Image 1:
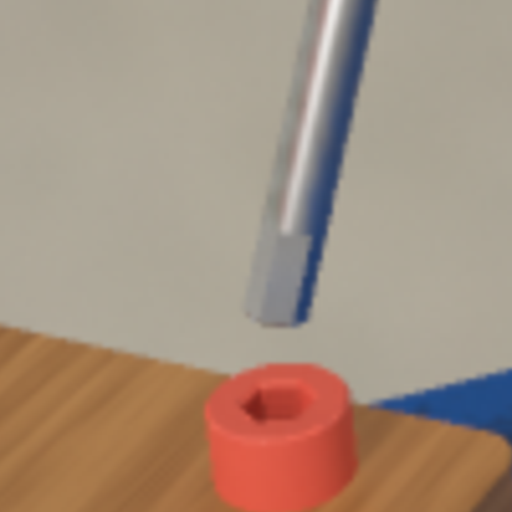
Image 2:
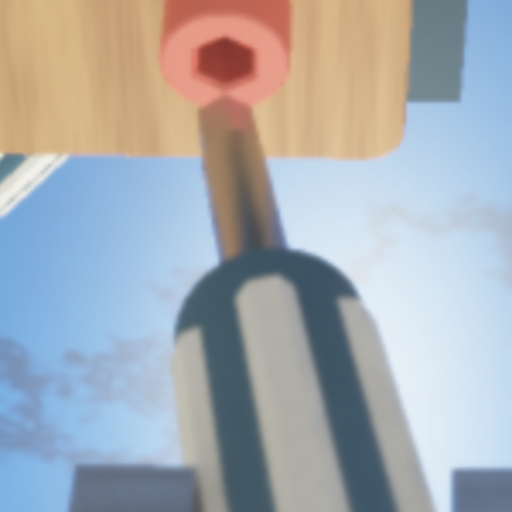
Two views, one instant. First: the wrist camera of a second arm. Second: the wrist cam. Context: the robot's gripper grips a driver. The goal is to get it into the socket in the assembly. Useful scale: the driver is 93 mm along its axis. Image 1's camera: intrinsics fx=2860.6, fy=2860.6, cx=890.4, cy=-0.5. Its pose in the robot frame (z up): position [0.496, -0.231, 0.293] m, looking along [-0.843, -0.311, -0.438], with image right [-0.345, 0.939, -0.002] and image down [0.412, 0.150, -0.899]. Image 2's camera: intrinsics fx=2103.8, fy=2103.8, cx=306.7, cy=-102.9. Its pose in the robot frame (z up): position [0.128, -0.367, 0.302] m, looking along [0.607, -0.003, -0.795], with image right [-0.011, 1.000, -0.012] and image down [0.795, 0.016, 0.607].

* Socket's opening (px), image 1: (277, 399)
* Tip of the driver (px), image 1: (274, 318)
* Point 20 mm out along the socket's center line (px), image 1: (258, 232)
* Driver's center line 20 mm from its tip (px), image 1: (315, 131)
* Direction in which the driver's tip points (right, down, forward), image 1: [-0.24, 0.96, 0.16]
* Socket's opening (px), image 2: (224, 63)
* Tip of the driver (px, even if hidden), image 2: (224, 120)
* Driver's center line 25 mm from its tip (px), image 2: (246, 223)
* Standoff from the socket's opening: 9.7 mm
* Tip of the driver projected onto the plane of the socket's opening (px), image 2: (228, 60)
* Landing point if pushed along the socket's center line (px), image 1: (283, 398)
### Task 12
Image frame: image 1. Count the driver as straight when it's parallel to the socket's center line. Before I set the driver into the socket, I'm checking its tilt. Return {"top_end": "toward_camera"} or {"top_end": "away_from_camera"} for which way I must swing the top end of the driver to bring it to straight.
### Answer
{"top_end": "toward_camera"}
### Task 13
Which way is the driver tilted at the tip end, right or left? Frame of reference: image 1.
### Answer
Left
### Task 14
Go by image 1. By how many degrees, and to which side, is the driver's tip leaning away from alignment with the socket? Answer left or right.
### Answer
17 degrees, left
